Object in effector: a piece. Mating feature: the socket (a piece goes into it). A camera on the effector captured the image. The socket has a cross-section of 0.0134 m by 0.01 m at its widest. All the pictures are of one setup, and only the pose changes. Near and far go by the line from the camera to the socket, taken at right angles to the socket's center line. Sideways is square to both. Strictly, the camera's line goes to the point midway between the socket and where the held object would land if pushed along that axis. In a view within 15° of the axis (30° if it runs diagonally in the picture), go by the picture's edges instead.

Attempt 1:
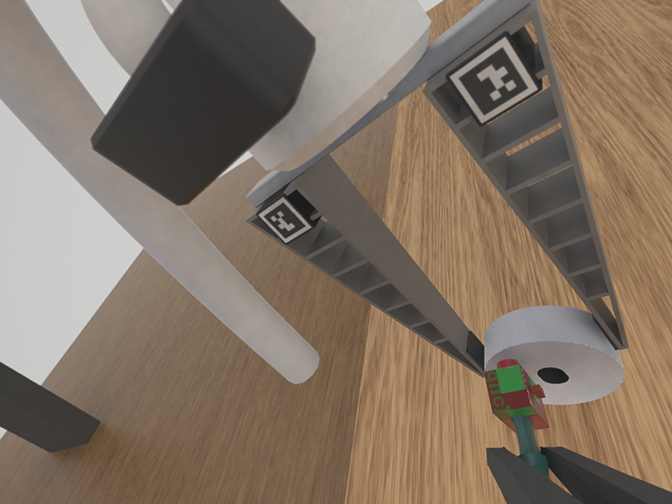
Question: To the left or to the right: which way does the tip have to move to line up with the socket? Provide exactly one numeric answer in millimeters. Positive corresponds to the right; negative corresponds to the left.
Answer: 15.6
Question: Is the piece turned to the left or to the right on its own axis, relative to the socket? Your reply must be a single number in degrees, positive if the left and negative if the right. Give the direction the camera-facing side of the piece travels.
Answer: -12
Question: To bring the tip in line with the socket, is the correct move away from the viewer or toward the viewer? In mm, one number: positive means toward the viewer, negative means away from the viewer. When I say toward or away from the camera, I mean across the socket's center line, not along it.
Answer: -13.2
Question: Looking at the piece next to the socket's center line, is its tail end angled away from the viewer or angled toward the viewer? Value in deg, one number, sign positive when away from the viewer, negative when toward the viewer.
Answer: 9
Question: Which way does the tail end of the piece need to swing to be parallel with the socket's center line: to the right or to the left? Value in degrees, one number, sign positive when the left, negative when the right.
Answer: 10
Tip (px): (508, 364)
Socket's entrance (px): (552, 375)
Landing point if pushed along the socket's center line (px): (508, 357)
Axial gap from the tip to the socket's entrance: 3.1 mm

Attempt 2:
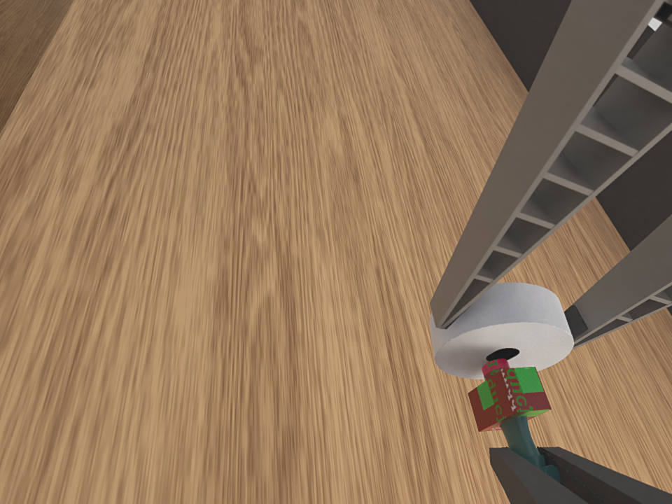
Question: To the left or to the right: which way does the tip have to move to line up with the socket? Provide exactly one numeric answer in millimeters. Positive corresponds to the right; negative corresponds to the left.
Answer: 3.8
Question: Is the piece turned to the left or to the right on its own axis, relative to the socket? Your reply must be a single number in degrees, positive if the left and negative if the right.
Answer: 13
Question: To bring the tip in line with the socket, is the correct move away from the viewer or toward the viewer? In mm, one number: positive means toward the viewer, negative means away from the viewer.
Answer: 3.4
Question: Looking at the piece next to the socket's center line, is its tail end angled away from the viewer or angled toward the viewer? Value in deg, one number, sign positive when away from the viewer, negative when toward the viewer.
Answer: 6
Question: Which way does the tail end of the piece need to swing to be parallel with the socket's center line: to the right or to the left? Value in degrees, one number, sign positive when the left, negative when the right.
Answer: 5
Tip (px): (494, 364)
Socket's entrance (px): (502, 355)
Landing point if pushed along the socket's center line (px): (493, 360)
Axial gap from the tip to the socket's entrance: 1.6 mm

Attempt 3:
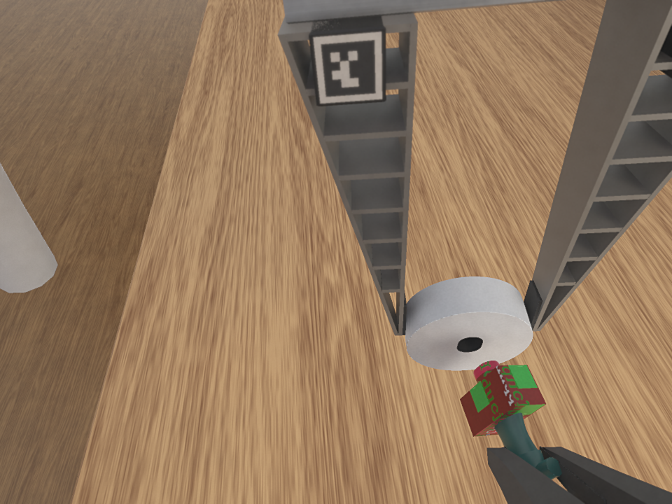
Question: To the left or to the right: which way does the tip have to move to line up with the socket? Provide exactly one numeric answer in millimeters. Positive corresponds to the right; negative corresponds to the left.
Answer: -4.1
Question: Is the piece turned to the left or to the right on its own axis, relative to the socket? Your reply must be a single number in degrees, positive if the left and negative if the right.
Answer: -21
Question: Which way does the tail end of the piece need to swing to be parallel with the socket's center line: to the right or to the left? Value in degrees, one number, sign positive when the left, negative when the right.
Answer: 10
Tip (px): (485, 367)
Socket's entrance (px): (469, 344)
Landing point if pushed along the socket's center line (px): (480, 343)
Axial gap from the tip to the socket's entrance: 10.2 mm

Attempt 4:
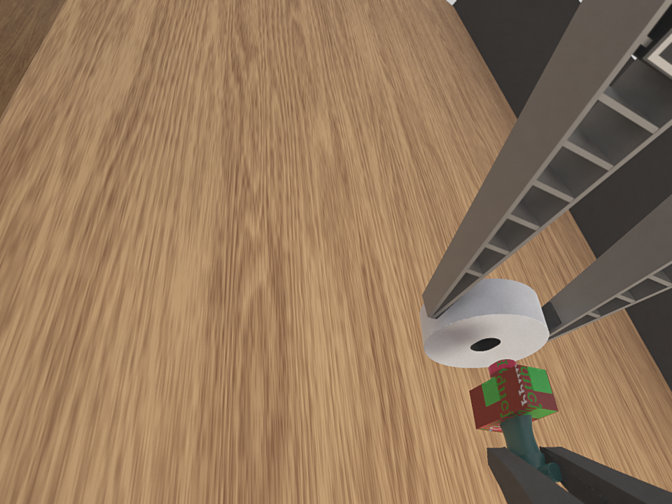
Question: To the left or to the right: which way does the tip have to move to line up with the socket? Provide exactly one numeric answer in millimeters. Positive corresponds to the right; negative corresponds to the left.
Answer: -4.4
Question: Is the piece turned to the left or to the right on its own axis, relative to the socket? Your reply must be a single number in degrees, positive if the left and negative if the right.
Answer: 6
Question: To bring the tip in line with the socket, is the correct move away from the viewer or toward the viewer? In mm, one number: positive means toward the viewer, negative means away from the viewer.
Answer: -5.2
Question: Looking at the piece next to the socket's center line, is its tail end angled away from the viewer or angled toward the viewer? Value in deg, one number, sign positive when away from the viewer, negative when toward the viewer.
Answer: 0
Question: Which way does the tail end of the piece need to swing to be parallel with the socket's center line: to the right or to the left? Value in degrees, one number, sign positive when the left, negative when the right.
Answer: 0
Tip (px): (501, 364)
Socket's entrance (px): (485, 344)
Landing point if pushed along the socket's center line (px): (495, 337)
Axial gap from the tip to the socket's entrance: 11.5 mm

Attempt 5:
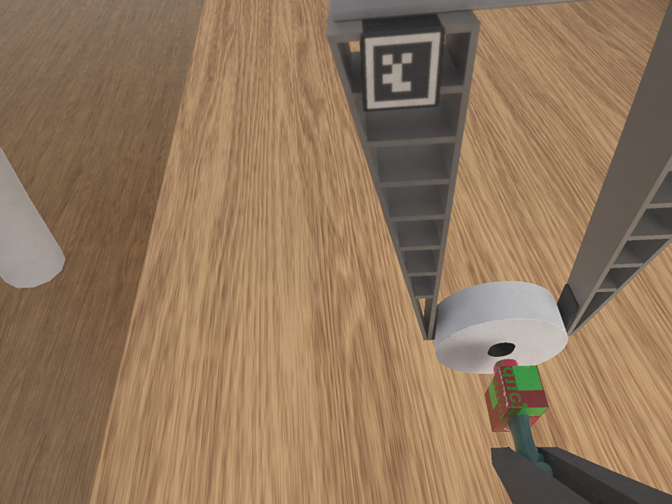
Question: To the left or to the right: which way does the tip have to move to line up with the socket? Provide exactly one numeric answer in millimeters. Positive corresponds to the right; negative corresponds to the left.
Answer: 0.0
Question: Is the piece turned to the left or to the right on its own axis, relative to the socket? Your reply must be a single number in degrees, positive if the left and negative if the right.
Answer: 0
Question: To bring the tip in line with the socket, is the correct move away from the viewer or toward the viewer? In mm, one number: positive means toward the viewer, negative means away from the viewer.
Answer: 0.0
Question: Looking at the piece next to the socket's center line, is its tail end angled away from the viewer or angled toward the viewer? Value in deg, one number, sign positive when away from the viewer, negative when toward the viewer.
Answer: 0
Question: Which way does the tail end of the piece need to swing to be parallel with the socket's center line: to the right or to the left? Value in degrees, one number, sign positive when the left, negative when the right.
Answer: 0
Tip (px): (504, 364)
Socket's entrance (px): (501, 349)
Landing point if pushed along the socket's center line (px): (501, 349)
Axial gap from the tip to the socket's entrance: 6.2 mm

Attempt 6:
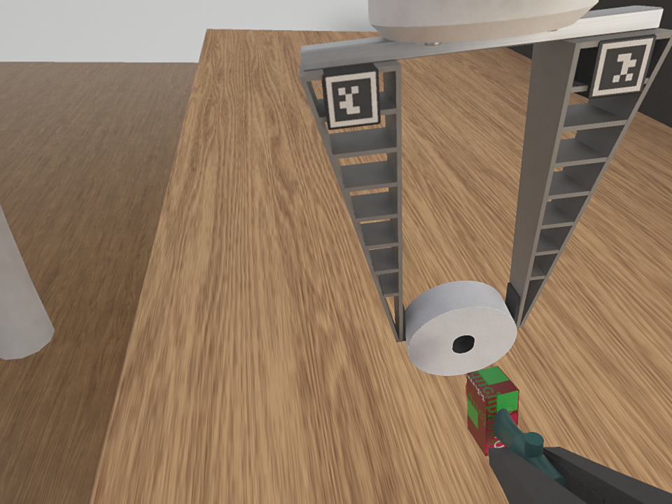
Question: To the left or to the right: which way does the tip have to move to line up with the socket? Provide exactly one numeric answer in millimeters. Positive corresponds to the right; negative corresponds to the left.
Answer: 1.8
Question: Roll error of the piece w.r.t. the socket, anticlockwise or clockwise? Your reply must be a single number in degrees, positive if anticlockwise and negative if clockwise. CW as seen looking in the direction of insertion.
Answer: 0
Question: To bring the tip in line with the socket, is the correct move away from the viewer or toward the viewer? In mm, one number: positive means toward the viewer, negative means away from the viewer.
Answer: -2.6
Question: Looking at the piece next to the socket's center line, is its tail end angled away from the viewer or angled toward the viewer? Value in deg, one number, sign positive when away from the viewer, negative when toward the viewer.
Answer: -15
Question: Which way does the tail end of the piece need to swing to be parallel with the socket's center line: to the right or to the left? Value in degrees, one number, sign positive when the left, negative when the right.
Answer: 13
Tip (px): (474, 387)
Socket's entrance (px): (463, 344)
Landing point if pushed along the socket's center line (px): (458, 342)
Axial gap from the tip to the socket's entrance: 23.3 mm
